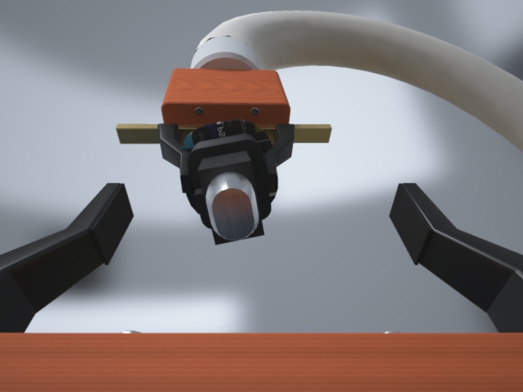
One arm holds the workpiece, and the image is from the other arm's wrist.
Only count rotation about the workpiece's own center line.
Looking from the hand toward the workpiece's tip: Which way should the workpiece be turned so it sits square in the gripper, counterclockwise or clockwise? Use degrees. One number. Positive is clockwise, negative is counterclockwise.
-10

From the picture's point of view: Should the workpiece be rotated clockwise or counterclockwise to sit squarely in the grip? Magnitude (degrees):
clockwise, 10°

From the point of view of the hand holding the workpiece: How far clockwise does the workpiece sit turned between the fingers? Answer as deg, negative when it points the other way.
10
